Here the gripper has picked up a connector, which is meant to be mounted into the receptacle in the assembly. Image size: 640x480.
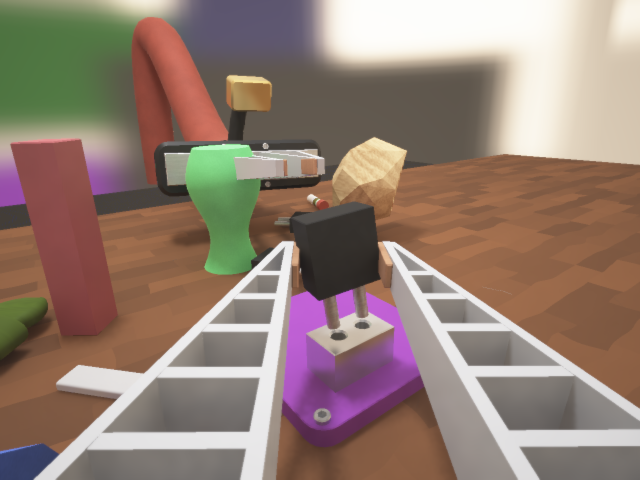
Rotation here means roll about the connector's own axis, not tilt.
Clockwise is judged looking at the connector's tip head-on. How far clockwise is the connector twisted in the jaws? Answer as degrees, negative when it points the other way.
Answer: 23
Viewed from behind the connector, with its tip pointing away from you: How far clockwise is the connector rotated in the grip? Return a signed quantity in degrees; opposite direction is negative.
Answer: -23
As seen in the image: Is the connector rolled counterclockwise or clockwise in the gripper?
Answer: Counterclockwise
